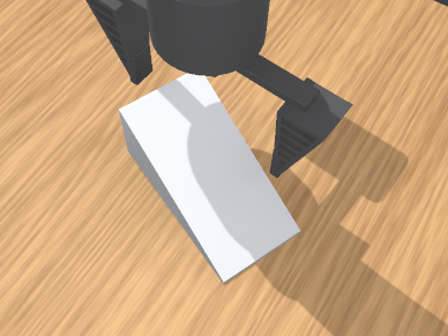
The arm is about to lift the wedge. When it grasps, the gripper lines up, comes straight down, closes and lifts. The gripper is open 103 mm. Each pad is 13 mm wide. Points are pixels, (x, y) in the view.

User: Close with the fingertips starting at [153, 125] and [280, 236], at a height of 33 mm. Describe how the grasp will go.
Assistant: A finger hits the wedge on the way in.
